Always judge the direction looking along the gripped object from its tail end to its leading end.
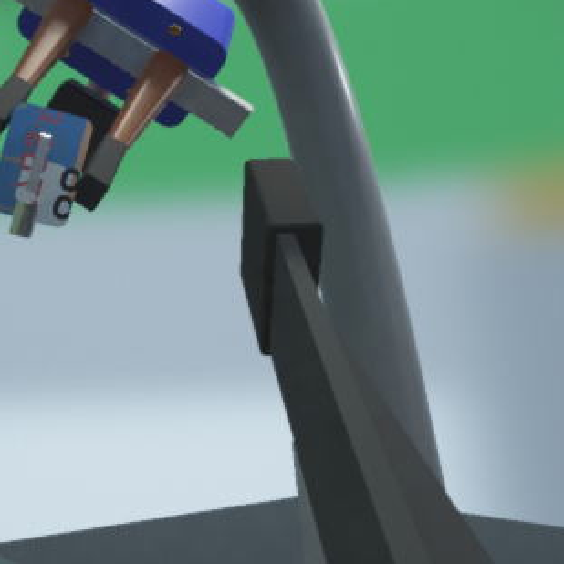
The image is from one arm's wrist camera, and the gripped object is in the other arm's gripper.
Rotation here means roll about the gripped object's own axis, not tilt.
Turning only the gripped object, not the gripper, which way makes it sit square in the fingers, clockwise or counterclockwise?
counterclockwise
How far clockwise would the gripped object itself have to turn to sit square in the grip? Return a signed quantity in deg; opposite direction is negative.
-17
